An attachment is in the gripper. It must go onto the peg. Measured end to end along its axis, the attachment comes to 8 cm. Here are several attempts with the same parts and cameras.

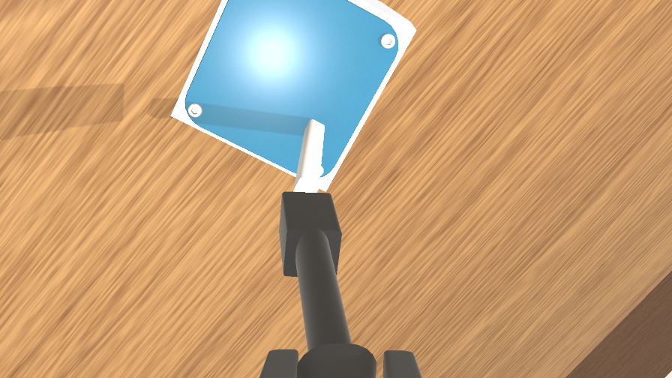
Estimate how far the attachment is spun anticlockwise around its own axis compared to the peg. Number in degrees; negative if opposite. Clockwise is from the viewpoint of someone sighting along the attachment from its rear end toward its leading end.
22

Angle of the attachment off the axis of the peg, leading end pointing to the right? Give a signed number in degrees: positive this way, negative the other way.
-9

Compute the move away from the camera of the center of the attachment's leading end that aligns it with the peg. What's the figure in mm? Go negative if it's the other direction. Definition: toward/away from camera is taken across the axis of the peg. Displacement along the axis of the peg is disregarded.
2.5

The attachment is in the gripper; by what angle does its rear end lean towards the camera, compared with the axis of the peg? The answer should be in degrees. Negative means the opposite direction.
-3
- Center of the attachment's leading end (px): [305, 213]
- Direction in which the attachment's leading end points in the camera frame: [-0.13, -0.45, 0.88]

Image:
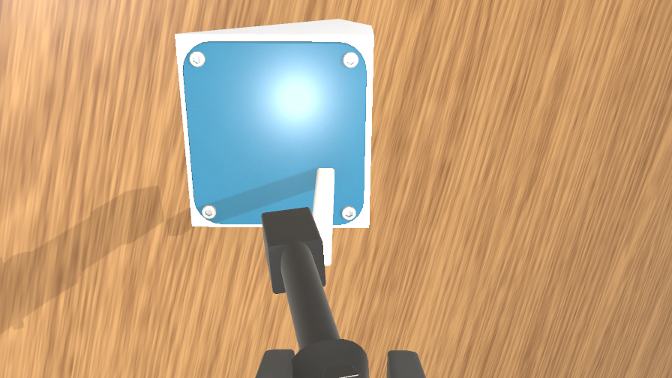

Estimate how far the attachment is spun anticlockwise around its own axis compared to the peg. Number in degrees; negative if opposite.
4

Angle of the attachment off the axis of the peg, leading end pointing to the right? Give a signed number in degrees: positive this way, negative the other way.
-11

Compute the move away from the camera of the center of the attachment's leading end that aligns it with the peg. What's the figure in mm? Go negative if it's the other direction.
7.9

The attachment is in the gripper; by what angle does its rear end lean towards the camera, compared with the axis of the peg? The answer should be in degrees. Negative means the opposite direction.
2
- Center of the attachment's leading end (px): [287, 231]
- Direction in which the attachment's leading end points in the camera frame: [-0.19, -0.37, 0.91]

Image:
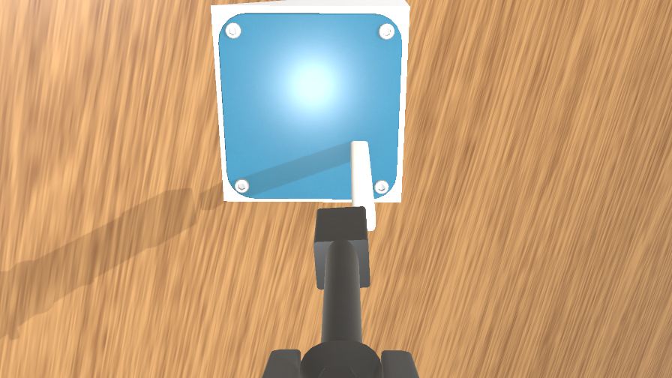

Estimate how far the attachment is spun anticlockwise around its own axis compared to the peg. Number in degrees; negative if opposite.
4

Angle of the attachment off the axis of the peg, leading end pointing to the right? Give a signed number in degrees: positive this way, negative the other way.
0

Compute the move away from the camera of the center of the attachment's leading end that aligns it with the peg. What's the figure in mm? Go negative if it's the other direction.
0.7

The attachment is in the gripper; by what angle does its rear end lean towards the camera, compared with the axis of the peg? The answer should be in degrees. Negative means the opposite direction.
0
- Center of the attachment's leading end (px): [342, 229]
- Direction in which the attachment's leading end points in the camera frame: [0.01, -0.38, 0.92]

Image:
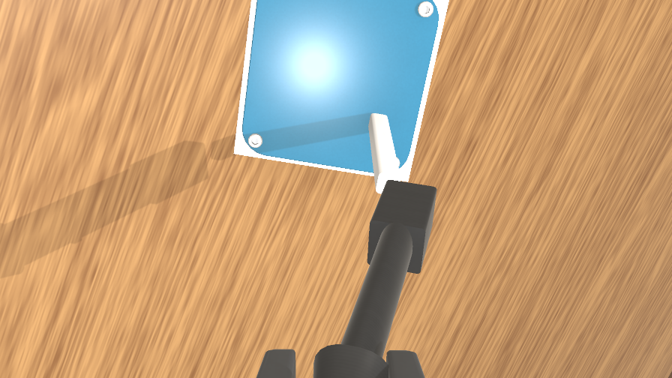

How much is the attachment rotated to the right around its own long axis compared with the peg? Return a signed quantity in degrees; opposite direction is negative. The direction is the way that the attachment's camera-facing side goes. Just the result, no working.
-7

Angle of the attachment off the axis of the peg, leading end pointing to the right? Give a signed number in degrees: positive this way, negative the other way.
16

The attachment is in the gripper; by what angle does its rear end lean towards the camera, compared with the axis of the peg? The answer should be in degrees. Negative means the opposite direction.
-5
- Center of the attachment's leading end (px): [409, 204]
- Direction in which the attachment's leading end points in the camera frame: [0.26, -0.50, 0.83]

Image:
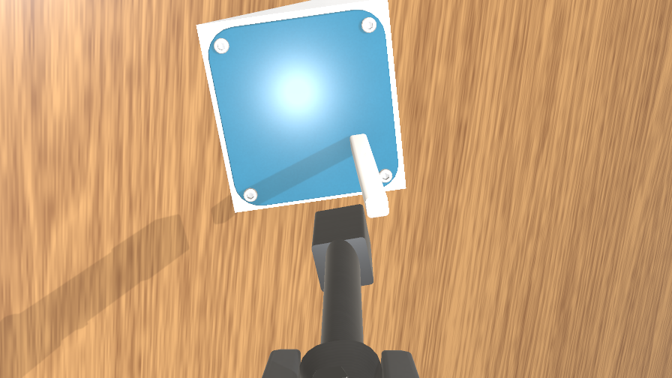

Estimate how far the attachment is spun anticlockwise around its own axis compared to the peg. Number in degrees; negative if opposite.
4

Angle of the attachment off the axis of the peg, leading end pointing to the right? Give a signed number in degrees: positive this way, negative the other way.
4
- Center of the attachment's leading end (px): [343, 229]
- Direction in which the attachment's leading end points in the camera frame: [0.01, -0.38, 0.92]

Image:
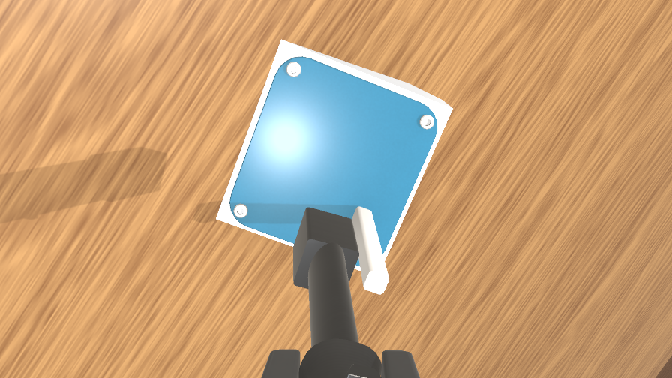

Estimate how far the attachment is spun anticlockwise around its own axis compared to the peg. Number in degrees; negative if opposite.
4

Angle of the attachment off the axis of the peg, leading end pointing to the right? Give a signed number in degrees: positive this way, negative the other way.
-1

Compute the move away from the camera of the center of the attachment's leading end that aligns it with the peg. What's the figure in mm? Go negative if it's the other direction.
20.4

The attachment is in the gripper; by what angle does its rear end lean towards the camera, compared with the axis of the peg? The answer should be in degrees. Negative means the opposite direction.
-5
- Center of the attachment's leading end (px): [322, 233]
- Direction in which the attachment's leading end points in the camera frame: [-0.06, -0.36, 0.93]

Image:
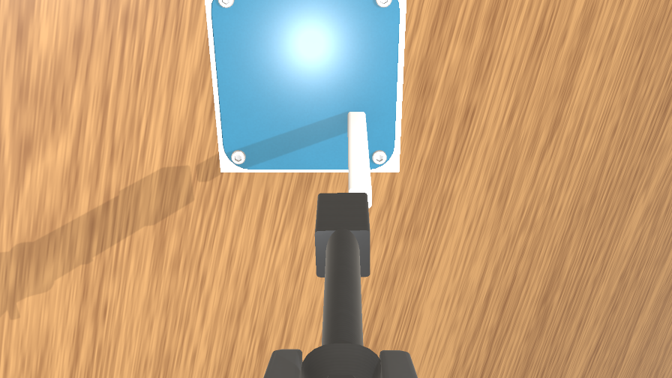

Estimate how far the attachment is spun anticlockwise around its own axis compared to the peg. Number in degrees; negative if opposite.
1

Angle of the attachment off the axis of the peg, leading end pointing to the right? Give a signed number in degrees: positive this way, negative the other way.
0

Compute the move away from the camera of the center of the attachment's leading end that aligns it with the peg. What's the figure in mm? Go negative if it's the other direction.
-0.6

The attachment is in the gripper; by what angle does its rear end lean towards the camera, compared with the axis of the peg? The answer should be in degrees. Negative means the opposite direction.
0
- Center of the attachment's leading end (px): [342, 214]
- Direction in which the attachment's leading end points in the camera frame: [0.01, -0.45, 0.89]

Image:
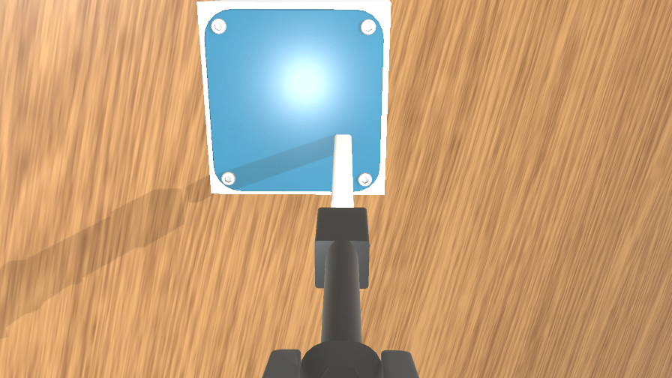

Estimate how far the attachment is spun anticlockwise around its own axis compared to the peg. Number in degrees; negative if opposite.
0

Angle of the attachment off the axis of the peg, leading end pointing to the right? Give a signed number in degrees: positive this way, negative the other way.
0

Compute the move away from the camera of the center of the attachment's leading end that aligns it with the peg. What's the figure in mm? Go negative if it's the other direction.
0.0

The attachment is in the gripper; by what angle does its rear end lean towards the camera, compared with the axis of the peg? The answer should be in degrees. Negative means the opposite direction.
0
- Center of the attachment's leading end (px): [342, 229]
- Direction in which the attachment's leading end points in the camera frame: [0.01, -0.38, 0.92]
